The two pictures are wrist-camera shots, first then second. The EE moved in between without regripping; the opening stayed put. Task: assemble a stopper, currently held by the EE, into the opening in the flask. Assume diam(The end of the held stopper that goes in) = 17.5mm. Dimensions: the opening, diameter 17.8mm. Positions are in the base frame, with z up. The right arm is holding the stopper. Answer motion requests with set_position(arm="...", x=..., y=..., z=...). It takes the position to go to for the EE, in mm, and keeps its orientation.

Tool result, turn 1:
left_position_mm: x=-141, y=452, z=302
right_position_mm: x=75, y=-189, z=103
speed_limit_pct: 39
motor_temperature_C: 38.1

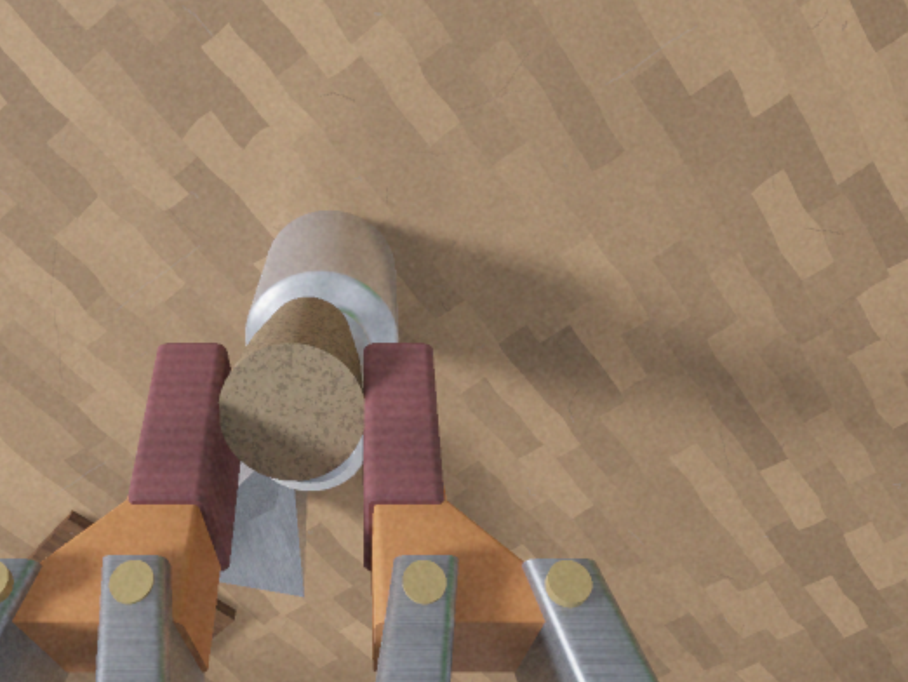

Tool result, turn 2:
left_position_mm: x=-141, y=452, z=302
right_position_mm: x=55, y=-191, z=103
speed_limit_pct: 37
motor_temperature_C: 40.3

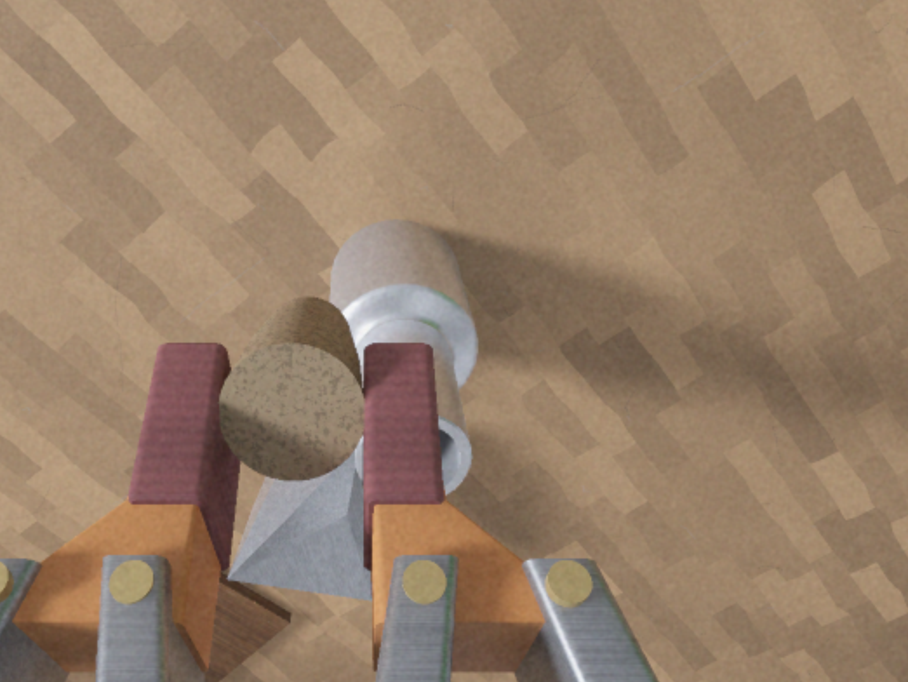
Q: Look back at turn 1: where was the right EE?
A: x=75, y=-189, z=103
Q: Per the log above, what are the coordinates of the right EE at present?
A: x=55, y=-191, z=103
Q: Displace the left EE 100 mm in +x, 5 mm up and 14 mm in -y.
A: set_position(arm="left", x=-41, y=438, z=307)
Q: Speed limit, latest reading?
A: 37%
